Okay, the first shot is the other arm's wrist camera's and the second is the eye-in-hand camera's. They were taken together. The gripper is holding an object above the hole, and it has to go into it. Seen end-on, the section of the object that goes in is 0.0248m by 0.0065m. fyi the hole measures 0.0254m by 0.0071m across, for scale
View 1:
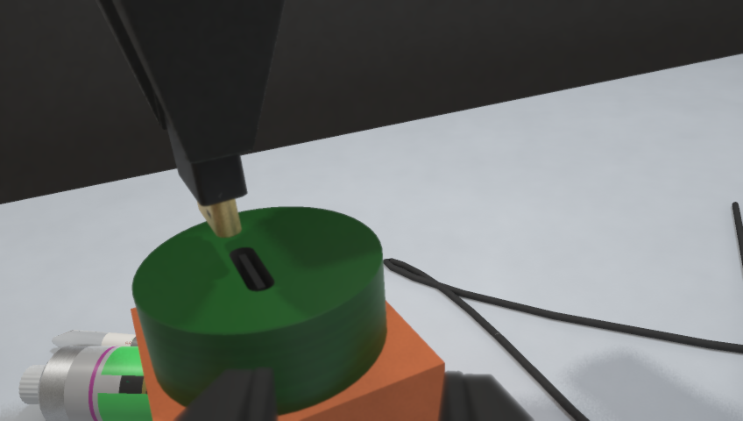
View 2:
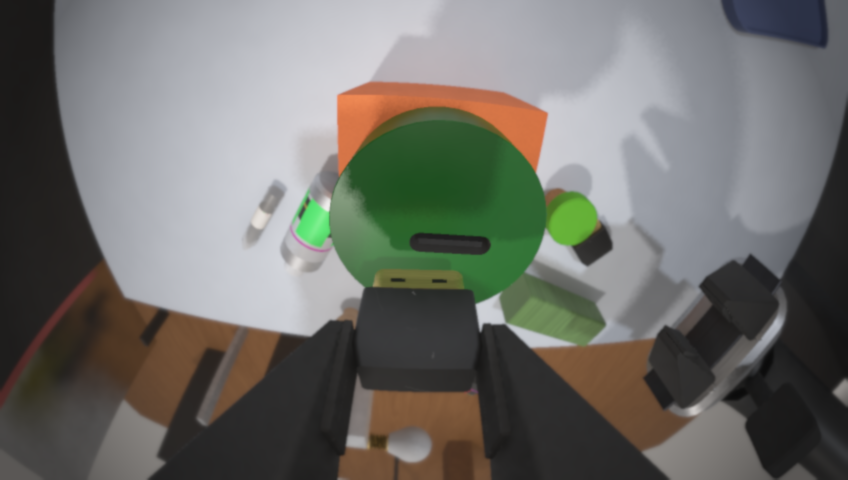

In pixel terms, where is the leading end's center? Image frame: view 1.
x=219, y=219
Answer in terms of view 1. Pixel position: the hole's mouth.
x=250, y=267
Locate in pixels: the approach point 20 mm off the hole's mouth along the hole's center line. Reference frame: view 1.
x=239, y=199
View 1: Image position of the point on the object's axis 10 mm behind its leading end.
x=211, y=185
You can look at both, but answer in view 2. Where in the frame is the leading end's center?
x=418, y=277
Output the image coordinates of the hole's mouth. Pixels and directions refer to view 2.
x=450, y=244
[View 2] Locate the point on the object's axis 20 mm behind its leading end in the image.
x=417, y=333
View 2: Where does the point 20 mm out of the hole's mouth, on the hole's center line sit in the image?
x=455, y=287
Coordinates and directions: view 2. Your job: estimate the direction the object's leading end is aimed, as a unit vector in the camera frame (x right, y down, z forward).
[0.00, -0.56, 0.83]
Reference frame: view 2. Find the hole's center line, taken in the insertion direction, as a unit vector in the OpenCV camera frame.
[0.00, -0.54, 0.84]
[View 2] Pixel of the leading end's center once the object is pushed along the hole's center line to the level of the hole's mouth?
x=419, y=253
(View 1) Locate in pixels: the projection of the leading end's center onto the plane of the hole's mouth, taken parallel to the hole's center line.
x=226, y=257
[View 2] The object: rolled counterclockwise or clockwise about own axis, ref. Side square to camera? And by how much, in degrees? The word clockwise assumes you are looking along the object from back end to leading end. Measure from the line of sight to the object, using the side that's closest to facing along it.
0°
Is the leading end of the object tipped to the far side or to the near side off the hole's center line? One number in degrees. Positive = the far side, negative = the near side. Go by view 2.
-1
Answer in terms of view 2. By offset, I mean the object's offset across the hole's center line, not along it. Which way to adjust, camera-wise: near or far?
Near.
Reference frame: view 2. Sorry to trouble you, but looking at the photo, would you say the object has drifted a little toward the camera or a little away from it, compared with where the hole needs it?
away
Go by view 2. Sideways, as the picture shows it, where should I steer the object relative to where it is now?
Further right
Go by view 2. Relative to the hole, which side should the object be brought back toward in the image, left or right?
Right
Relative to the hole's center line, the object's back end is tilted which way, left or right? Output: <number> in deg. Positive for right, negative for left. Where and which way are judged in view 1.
-1
